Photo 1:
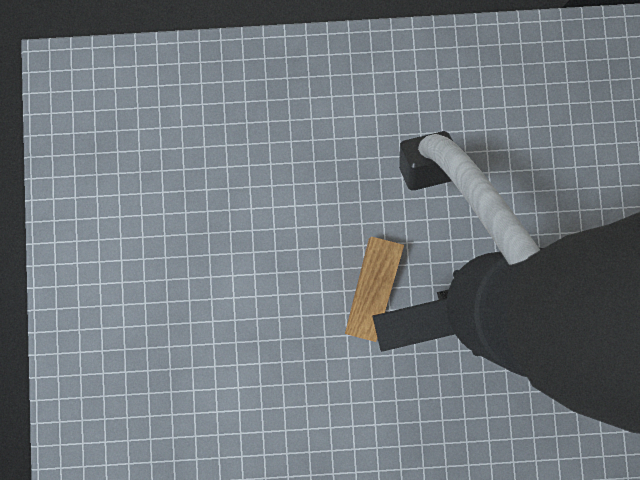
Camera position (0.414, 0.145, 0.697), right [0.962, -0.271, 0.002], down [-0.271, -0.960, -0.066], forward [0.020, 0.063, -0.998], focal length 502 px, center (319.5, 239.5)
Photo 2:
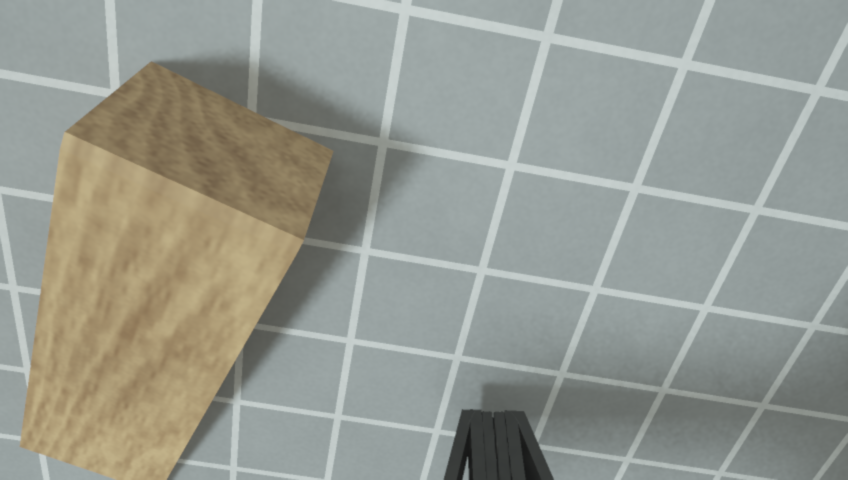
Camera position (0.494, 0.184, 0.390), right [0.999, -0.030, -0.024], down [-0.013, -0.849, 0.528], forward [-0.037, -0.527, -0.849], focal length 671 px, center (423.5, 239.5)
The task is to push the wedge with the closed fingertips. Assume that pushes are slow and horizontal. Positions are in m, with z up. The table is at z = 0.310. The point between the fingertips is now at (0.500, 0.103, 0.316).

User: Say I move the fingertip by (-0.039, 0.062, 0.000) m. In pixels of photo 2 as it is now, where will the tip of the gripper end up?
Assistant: (151, 29)

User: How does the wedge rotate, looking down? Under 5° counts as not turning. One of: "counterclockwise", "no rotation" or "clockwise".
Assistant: counterclockwise
